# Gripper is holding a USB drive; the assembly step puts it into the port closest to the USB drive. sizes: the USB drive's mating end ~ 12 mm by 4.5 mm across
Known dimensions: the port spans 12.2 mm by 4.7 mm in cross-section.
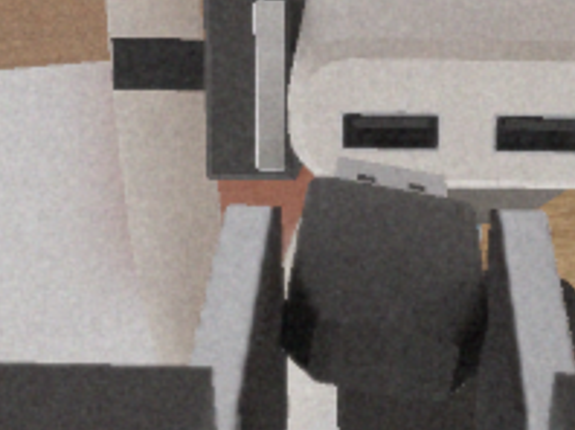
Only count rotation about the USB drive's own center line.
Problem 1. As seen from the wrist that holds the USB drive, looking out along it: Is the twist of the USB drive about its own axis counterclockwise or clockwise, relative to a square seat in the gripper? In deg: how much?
9.8° clockwise
